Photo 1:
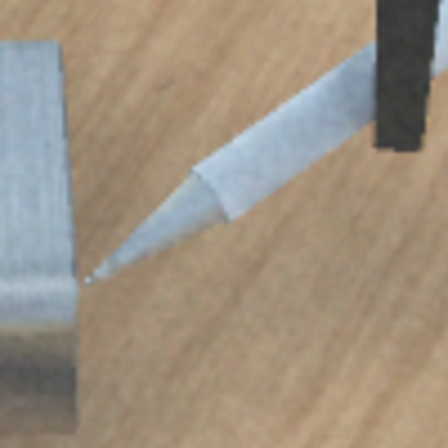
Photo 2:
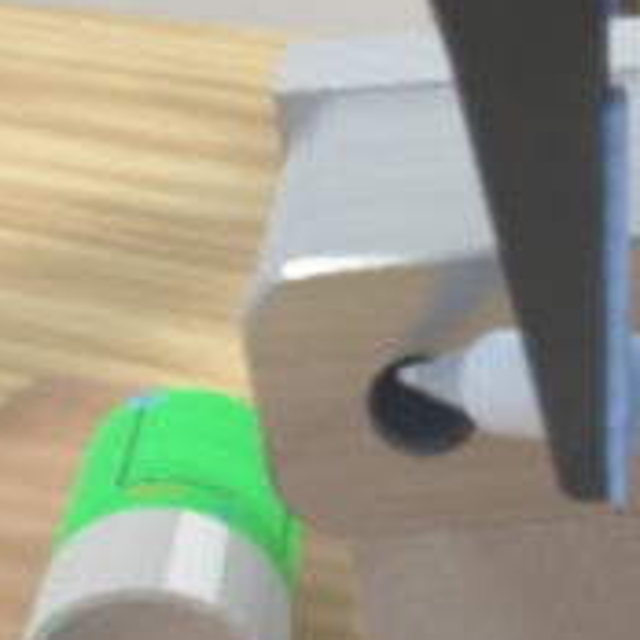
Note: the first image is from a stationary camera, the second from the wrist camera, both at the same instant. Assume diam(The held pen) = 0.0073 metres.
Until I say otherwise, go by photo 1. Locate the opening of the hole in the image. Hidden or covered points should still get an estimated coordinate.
(75, 301)
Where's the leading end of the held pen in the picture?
(86, 283)
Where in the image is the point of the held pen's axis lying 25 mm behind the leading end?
(263, 158)
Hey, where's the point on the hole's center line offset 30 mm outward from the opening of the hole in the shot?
(341, 292)
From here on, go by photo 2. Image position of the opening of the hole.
(423, 407)
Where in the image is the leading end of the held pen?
(402, 375)
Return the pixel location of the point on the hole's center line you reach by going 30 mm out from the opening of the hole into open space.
(412, 593)
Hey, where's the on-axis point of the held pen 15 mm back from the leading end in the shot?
(491, 381)
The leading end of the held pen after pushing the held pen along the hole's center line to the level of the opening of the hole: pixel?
(403, 368)
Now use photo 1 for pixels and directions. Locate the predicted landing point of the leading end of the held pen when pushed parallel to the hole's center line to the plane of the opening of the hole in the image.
(75, 284)
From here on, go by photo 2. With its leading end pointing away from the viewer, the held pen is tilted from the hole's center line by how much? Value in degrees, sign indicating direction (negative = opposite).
24
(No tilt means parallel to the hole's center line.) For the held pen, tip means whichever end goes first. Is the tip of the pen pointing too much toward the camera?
No
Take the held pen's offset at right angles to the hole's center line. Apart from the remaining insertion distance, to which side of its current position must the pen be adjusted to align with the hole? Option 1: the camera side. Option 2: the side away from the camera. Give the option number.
2
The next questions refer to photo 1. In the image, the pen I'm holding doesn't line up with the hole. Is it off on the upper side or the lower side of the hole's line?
upper
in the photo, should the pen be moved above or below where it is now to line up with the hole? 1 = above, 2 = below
2
